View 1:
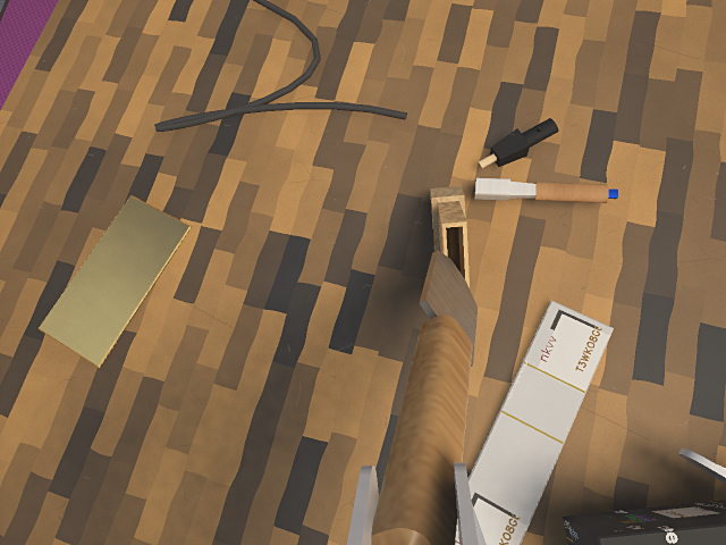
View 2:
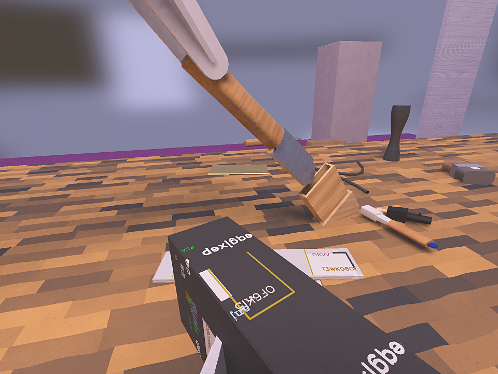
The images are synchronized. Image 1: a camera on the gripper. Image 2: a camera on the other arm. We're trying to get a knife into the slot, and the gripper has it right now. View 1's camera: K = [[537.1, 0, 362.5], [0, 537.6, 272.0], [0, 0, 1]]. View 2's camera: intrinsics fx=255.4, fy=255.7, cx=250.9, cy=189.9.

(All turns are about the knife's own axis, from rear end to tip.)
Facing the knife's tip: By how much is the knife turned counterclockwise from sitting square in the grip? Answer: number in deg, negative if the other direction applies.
-29

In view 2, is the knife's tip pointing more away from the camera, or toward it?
away

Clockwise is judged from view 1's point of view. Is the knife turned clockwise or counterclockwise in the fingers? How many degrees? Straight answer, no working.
29 degrees counterclockwise

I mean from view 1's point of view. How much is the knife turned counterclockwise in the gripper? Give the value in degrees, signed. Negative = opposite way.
29
